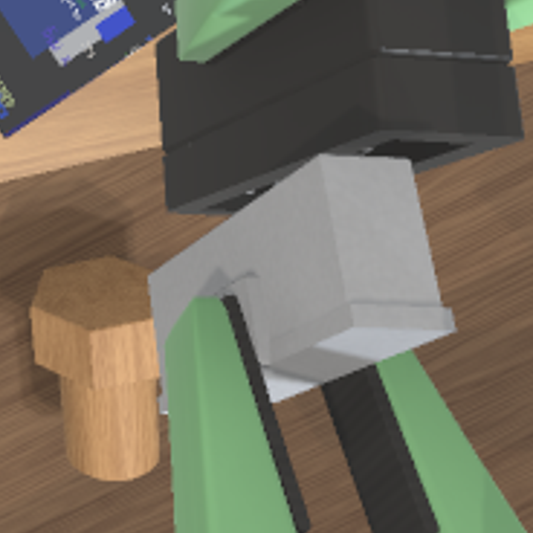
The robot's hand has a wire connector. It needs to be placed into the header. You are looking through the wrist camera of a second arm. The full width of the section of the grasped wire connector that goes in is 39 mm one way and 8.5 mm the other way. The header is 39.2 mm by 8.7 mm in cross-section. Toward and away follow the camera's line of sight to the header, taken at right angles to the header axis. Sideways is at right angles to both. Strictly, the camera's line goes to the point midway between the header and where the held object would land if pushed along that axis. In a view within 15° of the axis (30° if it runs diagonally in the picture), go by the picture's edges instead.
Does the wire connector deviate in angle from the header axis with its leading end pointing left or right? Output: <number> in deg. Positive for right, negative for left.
-4
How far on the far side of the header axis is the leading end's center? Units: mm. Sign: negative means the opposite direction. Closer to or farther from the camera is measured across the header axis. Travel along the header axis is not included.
-17.4
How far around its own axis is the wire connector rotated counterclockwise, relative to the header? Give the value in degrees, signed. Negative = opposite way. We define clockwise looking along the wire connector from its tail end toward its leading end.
2
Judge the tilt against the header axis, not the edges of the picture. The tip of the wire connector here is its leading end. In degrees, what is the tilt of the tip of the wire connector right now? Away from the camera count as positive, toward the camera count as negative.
+8°
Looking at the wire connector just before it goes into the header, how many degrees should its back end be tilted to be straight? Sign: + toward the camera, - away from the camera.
-8°
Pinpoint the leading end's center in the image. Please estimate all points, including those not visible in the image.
[261, 222]
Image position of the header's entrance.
[320, 180]
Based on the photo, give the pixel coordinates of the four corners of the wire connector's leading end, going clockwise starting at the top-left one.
[147, 274], [318, 152], [409, 156], [217, 277]
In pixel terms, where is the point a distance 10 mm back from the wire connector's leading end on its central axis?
[276, 316]
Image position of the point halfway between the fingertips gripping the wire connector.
[270, 316]
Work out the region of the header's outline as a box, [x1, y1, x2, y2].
[200, 139, 473, 212]
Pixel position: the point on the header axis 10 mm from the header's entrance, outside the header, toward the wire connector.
[329, 266]
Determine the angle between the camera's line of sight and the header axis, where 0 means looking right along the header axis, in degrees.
79
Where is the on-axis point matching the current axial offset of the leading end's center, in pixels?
[327, 246]
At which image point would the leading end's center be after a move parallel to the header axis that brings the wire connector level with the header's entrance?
[255, 151]
